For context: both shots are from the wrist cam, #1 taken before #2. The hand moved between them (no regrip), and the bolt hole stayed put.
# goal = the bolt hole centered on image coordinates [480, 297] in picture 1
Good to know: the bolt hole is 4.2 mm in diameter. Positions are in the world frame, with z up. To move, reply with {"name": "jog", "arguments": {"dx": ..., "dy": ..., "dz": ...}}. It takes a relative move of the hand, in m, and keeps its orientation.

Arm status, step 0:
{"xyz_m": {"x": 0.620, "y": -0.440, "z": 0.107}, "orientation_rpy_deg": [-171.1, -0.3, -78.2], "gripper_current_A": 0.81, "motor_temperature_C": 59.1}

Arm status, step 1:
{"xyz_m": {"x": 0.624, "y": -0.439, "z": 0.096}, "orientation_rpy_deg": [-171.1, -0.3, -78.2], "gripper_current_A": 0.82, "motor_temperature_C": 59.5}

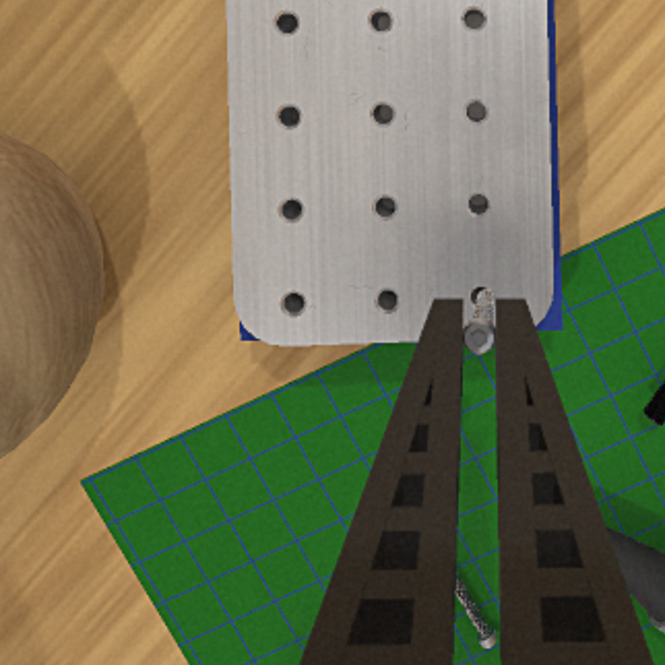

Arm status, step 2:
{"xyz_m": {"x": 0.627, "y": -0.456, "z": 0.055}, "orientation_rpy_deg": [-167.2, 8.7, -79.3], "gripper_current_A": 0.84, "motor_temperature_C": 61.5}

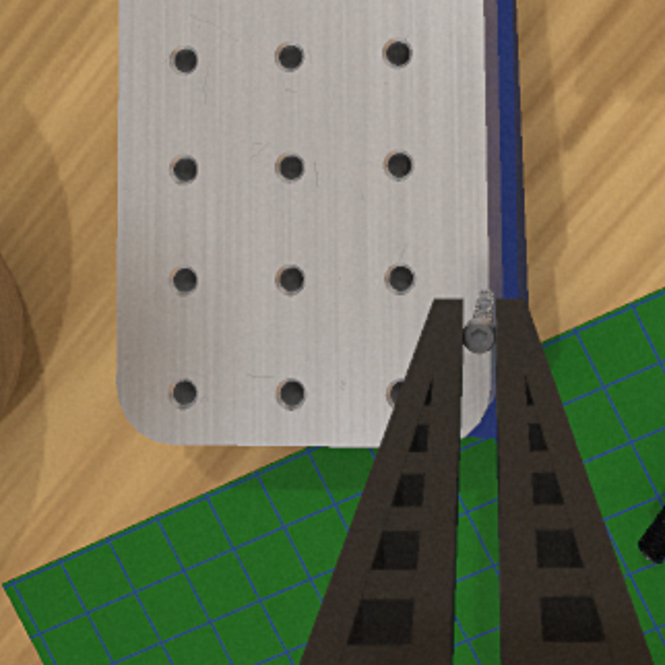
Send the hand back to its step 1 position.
{"name": "jog", "arguments": {"dx": -0.003, "dy": 0.017, "dz": 0.041}}
